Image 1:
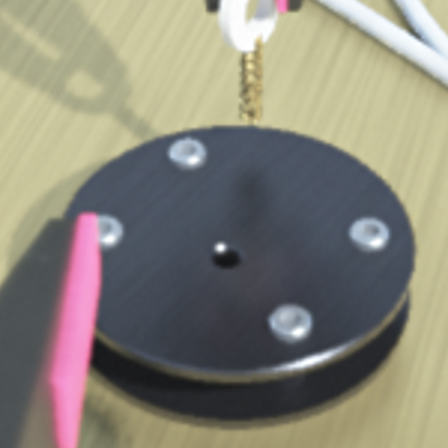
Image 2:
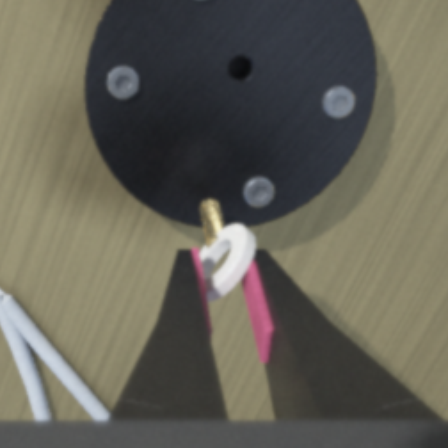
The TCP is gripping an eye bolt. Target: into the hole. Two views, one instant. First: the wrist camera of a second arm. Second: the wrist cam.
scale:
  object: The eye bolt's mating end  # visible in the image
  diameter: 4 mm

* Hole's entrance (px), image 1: (226, 256)
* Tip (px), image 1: (250, 118)
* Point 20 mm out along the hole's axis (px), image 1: (226, 161)
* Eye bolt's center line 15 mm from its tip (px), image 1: (251, 37)
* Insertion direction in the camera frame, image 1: [0.00, 0.73, 0.68]
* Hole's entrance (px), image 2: (241, 68)
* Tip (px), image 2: (209, 207)
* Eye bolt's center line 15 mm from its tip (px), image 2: (217, 245)
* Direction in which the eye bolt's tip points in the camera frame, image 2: [0.00, -0.52, 0.85]
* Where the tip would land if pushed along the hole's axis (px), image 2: (205, 197)
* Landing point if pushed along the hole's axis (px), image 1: (250, 149)
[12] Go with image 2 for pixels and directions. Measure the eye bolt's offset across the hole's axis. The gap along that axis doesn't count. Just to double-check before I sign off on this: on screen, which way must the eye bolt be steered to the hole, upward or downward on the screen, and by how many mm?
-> Upward, 26.3 mm
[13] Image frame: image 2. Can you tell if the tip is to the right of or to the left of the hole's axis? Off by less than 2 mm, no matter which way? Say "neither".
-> Left
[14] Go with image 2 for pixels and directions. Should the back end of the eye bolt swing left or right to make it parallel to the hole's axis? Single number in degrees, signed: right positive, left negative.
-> 1
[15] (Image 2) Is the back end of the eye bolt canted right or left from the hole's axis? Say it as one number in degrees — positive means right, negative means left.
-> -1
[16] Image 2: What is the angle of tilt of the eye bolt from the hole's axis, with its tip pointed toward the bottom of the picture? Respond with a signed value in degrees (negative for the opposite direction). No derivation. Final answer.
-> -11
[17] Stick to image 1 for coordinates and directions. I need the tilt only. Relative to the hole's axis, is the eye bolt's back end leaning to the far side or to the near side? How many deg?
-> 11 deg to the far side
